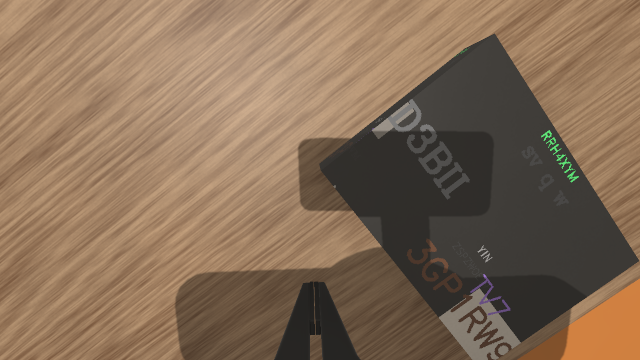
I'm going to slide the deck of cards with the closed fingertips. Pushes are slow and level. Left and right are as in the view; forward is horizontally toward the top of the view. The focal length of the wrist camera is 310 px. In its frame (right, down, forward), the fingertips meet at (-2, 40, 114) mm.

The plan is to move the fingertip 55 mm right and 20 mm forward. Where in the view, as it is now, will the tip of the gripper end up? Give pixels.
(465, 232)

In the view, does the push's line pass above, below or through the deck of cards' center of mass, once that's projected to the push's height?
Below it

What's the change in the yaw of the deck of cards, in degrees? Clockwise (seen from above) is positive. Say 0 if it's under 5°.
-18

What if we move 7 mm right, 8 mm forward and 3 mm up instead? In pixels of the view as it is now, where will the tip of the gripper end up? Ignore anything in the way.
(334, 271)

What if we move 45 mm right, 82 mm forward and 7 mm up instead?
(460, 49)
